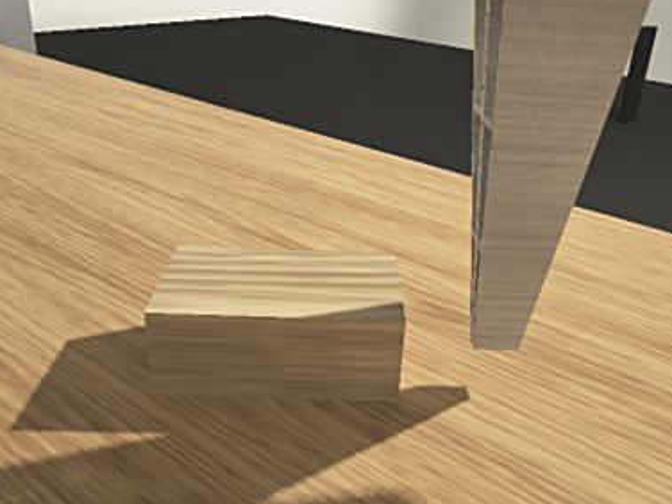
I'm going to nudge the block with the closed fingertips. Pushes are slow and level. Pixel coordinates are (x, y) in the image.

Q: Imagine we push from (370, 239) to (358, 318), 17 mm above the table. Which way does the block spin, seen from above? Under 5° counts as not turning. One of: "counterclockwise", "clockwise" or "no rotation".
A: clockwise
